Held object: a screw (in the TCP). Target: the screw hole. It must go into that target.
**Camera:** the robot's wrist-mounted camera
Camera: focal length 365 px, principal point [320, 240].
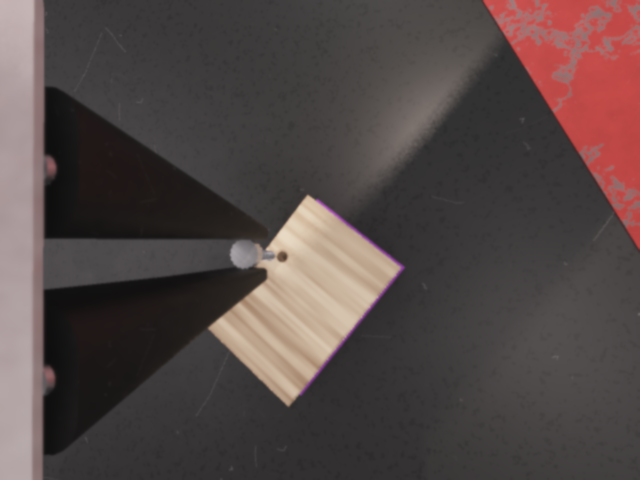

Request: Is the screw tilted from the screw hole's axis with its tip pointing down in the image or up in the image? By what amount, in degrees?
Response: 0°
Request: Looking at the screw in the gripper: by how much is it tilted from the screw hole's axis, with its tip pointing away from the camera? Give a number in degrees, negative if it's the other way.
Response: 2
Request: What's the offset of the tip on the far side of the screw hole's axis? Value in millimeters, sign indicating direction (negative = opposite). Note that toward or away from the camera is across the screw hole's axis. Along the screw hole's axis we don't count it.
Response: 2.9
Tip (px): [270, 255]
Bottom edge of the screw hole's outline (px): [281, 262]
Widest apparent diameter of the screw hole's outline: 12 px
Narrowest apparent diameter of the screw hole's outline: 11 px
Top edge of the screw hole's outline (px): [281, 251]
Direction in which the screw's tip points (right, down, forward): [0.20, 0.07, 0.98]
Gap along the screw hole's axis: 7.2 mm
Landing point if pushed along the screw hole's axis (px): [276, 256]
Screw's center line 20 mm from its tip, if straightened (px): [253, 254]
